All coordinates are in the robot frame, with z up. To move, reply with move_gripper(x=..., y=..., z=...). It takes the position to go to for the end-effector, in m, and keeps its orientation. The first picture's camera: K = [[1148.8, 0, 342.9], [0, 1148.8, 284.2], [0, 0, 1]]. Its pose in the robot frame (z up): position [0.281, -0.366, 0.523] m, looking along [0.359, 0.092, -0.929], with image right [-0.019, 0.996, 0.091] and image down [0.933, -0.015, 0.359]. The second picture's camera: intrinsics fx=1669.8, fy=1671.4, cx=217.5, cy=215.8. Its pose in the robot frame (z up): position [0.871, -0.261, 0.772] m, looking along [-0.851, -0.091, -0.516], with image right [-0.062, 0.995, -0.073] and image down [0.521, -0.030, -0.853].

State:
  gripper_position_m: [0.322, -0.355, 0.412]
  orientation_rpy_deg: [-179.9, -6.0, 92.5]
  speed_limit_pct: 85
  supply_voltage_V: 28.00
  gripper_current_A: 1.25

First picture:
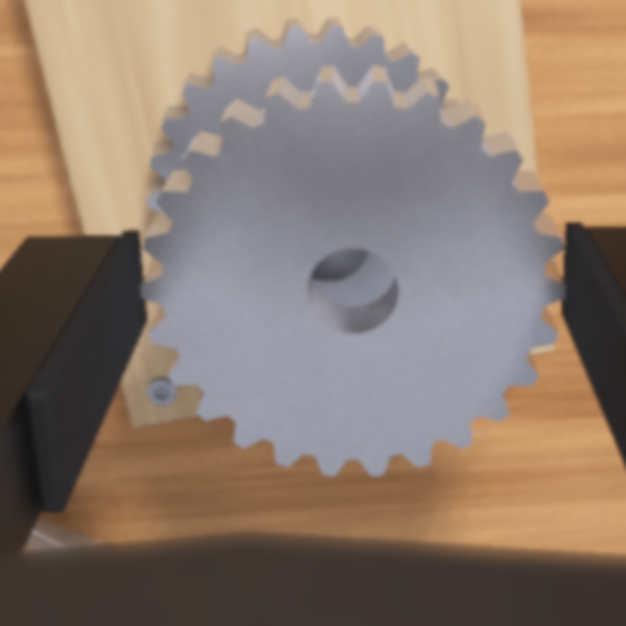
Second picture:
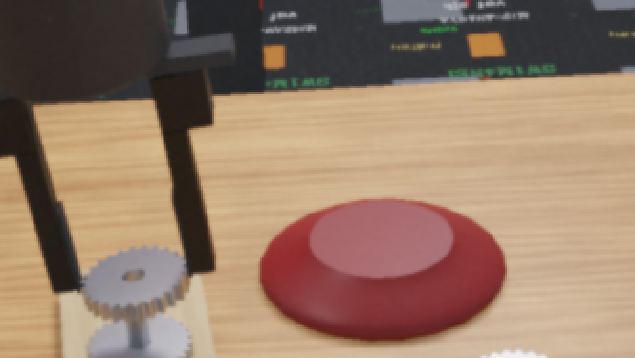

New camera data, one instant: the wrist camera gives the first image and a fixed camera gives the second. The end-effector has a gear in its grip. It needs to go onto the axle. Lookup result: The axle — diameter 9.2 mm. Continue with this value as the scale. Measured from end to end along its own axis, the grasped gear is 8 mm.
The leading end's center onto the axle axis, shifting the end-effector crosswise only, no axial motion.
move_gripper(x=0.322, y=-0.357, z=0.412)
